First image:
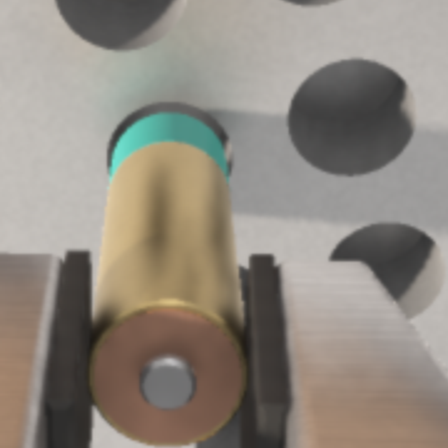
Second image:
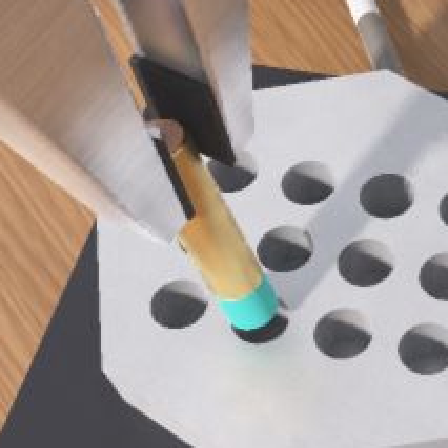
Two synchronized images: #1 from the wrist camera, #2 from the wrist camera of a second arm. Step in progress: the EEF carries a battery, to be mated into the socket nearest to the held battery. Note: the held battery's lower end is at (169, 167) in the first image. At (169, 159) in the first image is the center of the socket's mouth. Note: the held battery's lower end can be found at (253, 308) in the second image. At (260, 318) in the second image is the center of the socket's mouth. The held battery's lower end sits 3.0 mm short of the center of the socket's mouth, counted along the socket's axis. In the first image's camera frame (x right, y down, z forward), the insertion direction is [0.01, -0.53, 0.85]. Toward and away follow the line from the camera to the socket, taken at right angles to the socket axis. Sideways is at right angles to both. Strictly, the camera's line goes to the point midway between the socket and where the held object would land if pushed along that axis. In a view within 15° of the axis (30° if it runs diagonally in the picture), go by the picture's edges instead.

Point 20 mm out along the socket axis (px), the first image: (166, 270)
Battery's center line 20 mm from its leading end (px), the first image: (168, 244)
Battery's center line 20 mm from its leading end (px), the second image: (214, 241)
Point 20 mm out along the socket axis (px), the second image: (235, 258)
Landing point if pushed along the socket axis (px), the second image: (257, 317)
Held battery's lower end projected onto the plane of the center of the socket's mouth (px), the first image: (169, 152)
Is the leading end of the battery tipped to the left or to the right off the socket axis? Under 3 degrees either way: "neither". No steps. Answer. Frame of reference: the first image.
neither
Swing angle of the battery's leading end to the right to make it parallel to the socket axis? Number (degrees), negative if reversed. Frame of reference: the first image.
0
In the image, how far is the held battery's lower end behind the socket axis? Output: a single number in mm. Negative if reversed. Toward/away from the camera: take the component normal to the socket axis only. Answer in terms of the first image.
-0.7
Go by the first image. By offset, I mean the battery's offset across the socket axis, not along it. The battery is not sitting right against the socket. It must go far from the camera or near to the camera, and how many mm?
Far from the camera, by 0.7 mm.
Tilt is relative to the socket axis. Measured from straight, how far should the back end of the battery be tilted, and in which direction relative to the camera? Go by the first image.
9°, away from the camera
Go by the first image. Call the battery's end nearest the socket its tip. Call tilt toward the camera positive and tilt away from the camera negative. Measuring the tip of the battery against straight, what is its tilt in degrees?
-9°
